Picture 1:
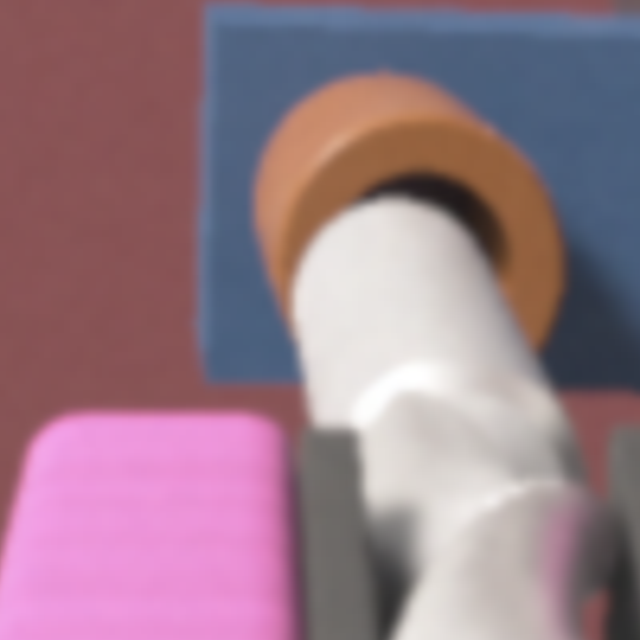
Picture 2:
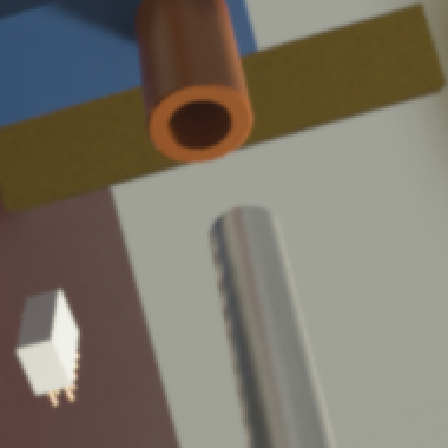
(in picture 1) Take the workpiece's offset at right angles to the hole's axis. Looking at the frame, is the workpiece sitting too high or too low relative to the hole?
Too high
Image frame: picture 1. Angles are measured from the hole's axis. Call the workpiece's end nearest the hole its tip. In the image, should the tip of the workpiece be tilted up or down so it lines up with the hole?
down
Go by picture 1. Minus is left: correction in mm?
3.3 mm
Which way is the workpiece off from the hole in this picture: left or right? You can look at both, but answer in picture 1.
left
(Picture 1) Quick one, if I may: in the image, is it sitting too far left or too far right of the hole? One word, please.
left
